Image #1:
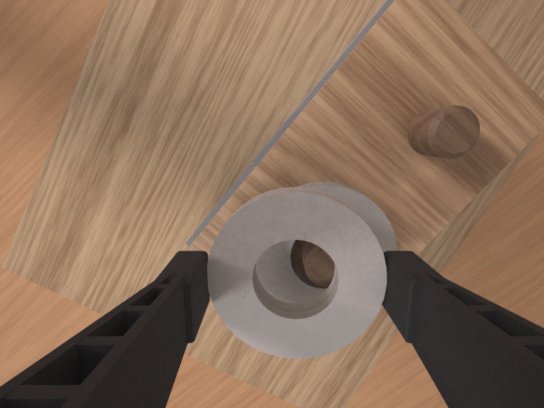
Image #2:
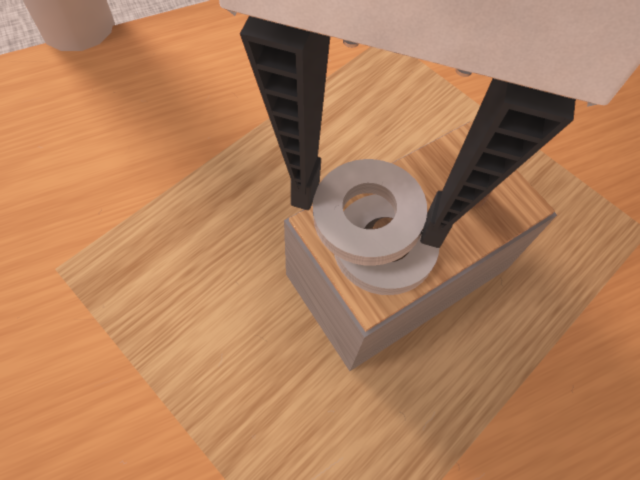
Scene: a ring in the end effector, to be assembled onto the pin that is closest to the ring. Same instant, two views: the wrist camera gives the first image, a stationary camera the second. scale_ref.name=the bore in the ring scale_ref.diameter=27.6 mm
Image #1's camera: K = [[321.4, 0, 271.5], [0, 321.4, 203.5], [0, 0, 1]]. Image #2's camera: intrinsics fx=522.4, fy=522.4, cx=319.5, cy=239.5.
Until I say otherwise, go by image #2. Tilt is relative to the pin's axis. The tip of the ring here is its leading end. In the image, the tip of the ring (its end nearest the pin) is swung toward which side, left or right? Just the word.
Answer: right

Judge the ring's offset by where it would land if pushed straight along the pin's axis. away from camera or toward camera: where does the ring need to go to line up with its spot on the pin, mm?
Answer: toward camera, 2 mm

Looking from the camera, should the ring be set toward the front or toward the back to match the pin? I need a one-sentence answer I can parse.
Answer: It should be set toward the front.

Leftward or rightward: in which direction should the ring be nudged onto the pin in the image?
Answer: Rightward

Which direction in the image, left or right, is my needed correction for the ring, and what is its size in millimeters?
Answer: Right, 13 mm

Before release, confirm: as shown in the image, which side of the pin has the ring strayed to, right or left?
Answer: Left
